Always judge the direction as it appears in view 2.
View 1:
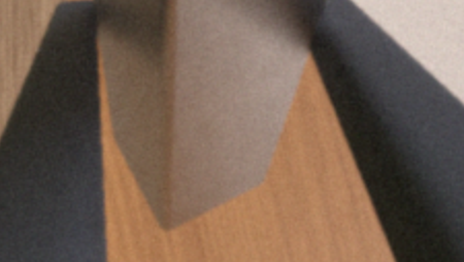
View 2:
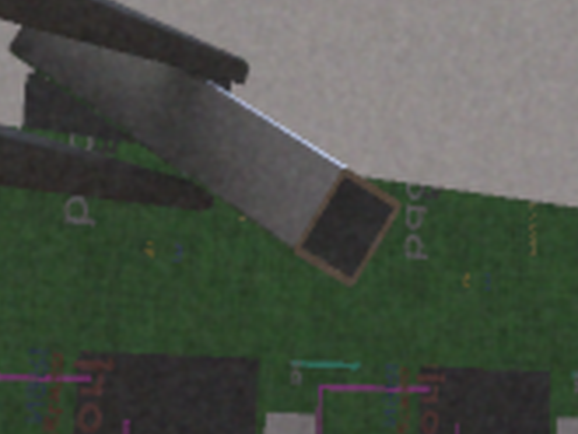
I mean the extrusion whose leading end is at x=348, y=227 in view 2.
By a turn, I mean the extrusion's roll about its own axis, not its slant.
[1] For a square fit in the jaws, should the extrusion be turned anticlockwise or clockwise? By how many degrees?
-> anticlockwise, 22 degrees
